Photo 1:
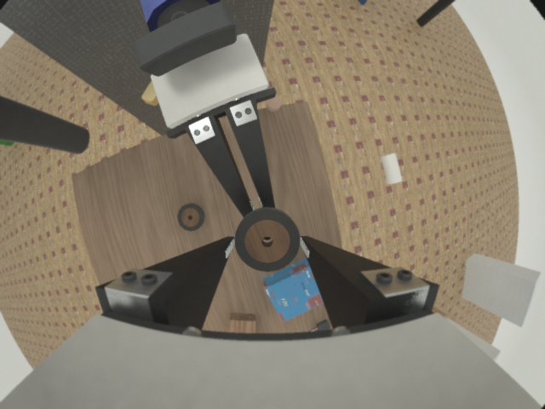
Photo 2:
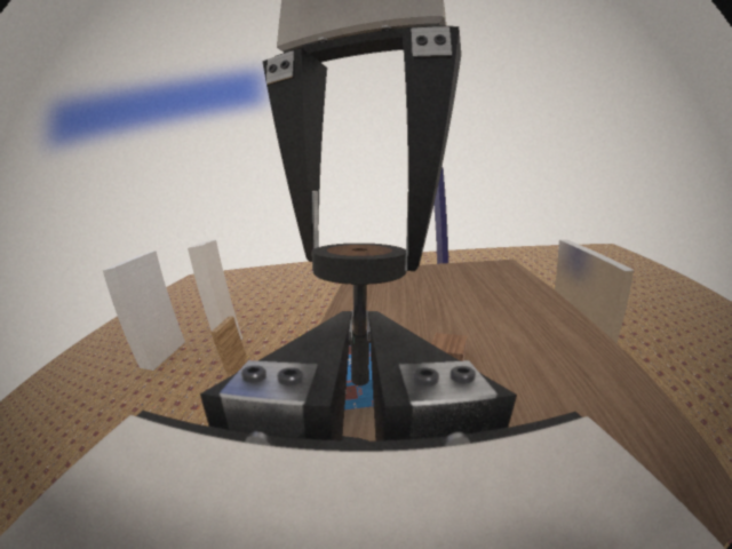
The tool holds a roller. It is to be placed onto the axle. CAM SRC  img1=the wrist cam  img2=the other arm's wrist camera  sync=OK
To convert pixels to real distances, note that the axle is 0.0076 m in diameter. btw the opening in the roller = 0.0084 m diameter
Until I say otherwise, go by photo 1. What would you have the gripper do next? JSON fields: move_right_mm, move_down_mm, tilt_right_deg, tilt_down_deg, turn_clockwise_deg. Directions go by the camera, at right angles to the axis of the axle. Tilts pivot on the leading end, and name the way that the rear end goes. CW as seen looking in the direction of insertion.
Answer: {"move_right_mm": -0.1, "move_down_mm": 0.4, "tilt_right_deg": 0, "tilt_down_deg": -2, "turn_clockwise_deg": 0}
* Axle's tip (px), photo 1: [267, 235]
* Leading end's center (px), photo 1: [267, 237]
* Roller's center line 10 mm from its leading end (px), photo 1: [267, 241]
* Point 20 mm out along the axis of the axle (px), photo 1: [267, 242]
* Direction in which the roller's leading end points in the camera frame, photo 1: [-0.01, -0.17, 0.99]
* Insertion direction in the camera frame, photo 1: [-0.01, -0.14, 0.99]
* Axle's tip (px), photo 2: [359, 283]
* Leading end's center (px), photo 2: [359, 271]
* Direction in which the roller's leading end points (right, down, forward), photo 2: [0.00, 0.96, 0.29]
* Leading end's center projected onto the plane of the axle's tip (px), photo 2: [359, 283]
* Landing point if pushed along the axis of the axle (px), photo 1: [267, 235]

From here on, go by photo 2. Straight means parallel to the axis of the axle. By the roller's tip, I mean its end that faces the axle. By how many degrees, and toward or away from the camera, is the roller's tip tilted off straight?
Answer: 2 degrees, toward the camera.

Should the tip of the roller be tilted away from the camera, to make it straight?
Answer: Yes
